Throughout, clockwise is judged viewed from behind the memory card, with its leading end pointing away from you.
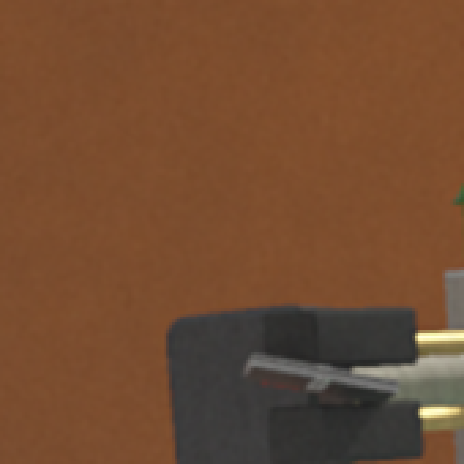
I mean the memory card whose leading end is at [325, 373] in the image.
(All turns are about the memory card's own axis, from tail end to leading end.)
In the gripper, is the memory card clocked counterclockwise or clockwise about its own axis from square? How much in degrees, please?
Counterclockwise, 14 degrees
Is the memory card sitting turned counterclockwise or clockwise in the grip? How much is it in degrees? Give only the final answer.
Counterclockwise, 14 degrees
